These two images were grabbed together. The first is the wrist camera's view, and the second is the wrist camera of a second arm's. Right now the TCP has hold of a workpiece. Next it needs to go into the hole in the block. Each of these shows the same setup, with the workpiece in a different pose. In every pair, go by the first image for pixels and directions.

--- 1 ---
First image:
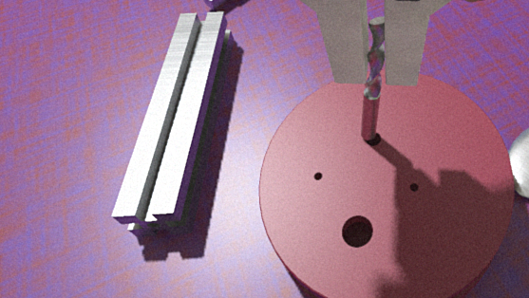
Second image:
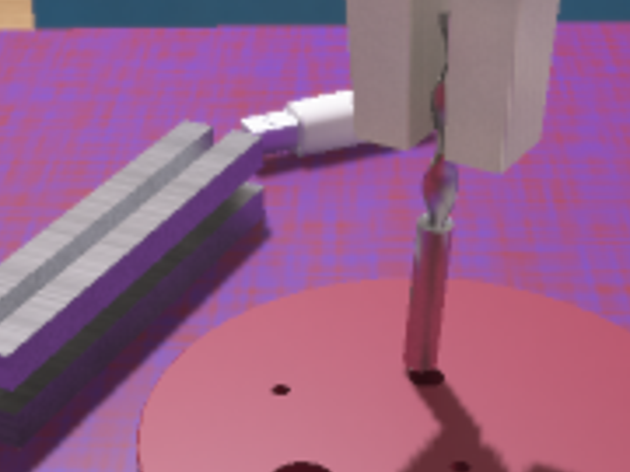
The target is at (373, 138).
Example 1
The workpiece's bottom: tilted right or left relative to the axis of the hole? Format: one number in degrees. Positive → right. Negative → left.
-5
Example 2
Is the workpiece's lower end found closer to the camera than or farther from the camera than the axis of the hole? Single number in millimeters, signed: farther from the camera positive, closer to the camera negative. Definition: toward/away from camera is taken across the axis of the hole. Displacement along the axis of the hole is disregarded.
2
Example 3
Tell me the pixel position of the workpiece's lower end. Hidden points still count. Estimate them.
(368, 134)
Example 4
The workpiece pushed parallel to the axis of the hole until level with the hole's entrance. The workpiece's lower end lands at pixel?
(368, 135)

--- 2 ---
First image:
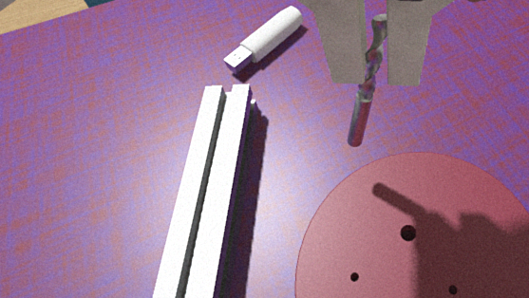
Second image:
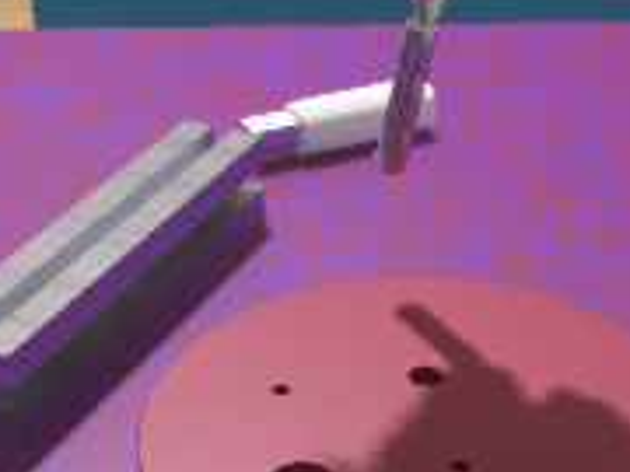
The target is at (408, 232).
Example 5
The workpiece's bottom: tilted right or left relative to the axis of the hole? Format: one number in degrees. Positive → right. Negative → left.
-11
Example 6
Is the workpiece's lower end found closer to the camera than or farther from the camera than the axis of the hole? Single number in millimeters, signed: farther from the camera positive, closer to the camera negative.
27
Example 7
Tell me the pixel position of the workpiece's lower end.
(354, 141)
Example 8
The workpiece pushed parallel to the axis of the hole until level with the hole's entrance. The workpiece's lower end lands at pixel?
(357, 168)

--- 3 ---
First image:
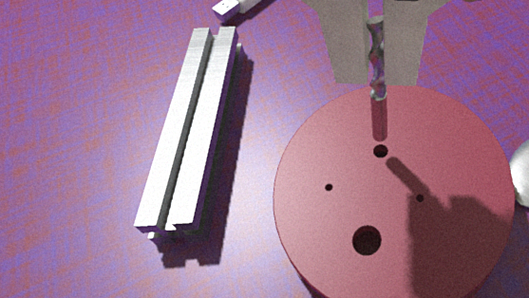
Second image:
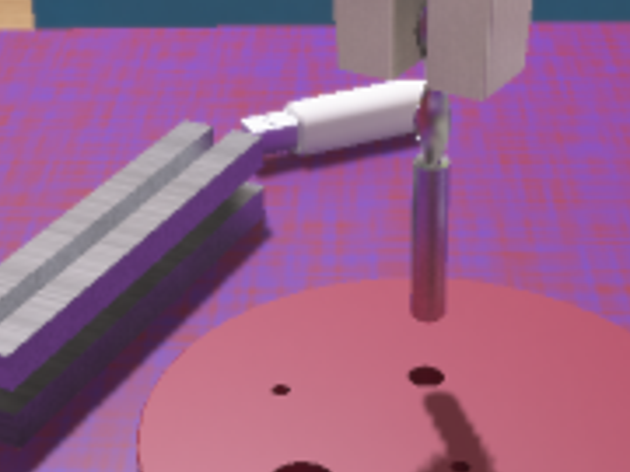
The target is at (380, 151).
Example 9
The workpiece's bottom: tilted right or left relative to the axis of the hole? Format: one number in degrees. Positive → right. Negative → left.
0
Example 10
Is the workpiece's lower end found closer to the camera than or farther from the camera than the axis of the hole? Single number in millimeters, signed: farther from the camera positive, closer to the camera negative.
0
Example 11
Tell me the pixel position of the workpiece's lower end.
(380, 135)
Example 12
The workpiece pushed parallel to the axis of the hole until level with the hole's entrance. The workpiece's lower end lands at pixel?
(380, 151)

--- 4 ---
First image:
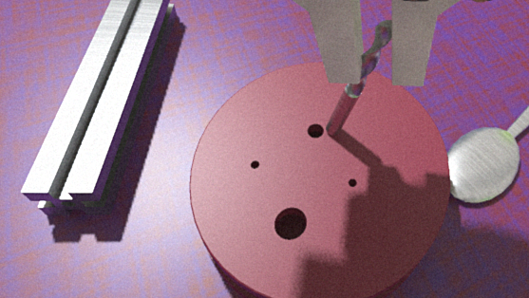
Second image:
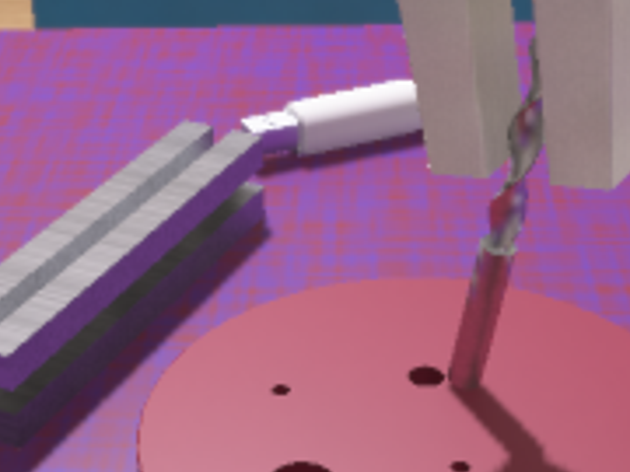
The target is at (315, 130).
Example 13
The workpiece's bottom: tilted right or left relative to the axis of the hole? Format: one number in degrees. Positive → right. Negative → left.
-10
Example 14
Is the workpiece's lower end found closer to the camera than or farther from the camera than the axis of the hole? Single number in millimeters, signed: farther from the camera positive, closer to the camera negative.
1
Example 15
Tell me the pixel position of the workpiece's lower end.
(332, 129)
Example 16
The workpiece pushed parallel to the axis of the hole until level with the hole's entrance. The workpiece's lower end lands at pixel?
(332, 129)

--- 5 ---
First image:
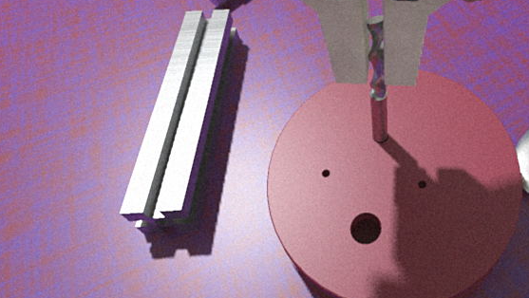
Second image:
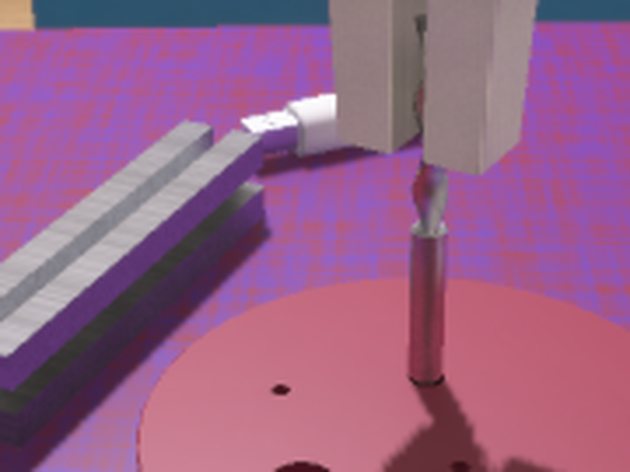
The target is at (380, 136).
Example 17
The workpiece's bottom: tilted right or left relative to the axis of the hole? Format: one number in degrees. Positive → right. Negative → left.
0
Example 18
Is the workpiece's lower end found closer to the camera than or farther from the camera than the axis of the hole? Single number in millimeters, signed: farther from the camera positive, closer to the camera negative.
0
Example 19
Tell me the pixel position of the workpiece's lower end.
(380, 135)
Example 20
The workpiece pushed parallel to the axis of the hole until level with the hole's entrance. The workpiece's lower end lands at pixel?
(380, 135)
